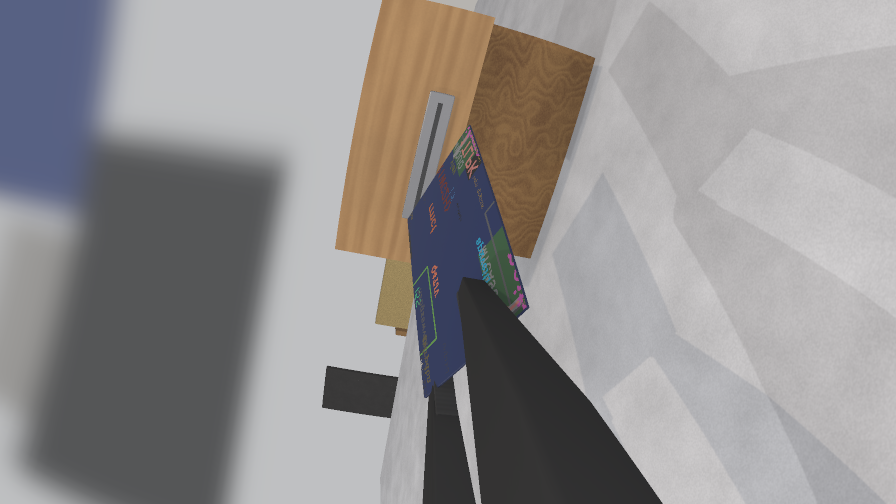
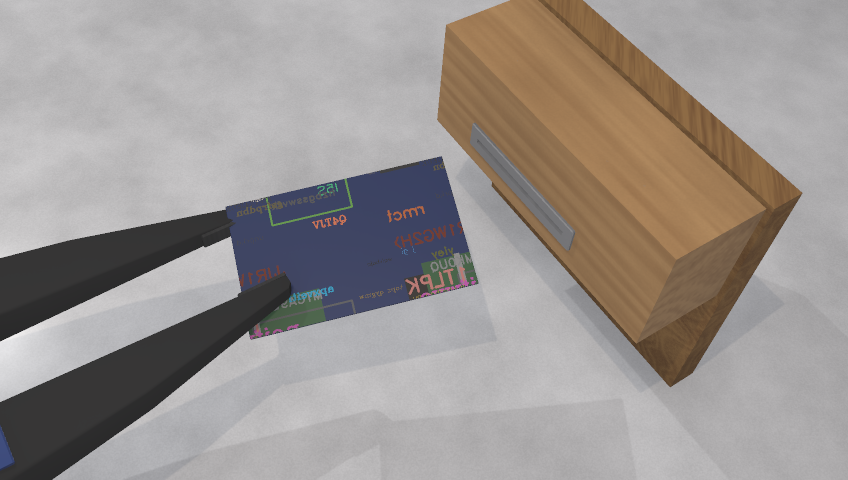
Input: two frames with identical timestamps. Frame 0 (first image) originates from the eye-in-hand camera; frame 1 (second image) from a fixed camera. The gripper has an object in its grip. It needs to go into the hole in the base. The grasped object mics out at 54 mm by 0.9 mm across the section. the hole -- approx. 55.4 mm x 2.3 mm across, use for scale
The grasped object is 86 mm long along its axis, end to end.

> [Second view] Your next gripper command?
Tilt the object's rear end 12.2 deg toward the bottom of the picture and 17.1 deg to the near side, pivoting on its leading end. Turn it 13.7 deg counterclockwise, as seen from its rear end. Move the object 1.7 mm toward the top of the picture and 2.6 mm to the near side. Then push it straight in.
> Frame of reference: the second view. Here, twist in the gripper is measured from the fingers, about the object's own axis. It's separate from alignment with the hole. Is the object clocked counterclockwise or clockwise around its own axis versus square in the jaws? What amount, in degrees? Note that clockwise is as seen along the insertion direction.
Clockwise, 12.3 deg
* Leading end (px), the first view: (436, 175)
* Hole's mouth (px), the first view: (427, 158)
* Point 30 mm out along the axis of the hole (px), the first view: (429, 175)
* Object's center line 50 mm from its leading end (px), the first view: (452, 264)
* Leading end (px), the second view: (459, 218)
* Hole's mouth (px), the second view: (518, 185)
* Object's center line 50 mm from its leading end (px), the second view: (331, 248)
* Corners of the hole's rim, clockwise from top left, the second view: (477, 138), (562, 231), (561, 235), (477, 142)
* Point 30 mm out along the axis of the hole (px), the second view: (454, 215)
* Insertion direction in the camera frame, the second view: [0.84, -0.41, 0.37]
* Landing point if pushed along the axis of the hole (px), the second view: (517, 190)
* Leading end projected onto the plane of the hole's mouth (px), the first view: (433, 160)
